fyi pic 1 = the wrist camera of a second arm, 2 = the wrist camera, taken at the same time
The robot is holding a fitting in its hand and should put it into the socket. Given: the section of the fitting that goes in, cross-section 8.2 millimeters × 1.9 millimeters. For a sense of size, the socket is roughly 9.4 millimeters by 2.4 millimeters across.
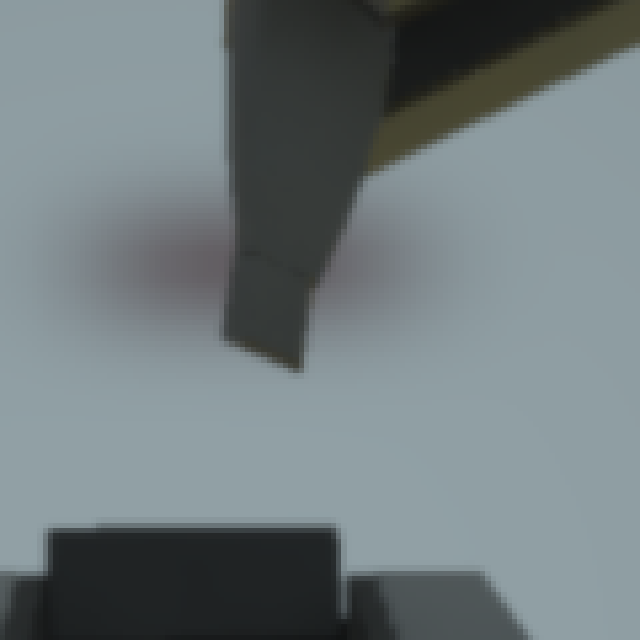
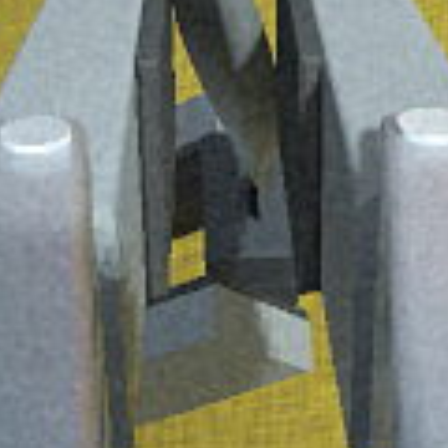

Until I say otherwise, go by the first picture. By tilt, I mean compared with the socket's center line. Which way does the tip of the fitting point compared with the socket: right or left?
Left
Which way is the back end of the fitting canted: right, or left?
It's canted right.
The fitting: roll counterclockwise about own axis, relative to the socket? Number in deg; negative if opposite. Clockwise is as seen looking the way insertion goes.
+30
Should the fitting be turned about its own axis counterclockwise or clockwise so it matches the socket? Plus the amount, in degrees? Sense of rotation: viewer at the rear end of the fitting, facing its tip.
Clockwise, 30 deg
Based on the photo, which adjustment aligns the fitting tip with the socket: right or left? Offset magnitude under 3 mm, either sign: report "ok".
Left
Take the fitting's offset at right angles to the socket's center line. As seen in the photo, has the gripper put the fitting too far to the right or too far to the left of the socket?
It has put it too far to the right.
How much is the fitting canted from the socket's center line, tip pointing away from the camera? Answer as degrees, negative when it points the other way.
+4
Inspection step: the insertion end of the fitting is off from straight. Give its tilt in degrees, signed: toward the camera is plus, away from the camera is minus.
-4°
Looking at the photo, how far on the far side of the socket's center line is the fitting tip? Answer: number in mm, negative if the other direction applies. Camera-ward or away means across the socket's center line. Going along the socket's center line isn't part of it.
+0.8
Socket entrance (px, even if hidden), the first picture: (190, 567)
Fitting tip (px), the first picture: (267, 354)
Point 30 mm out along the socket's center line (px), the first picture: (180, 248)
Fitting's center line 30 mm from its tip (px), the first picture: (307, 67)
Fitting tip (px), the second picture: (252, 169)
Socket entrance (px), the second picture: (250, 193)
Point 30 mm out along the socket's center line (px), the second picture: (248, 83)
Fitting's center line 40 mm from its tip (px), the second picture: (223, 39)
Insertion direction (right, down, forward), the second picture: [0.02, 0.64, 0.76]
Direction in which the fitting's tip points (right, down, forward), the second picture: [0.09, 0.51, 0.86]
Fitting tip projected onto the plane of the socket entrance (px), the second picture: (253, 234)
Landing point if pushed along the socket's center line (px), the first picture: (279, 568)
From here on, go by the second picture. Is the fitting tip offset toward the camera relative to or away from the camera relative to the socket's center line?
Toward
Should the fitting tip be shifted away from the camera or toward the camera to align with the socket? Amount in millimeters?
Away, 6.9 mm
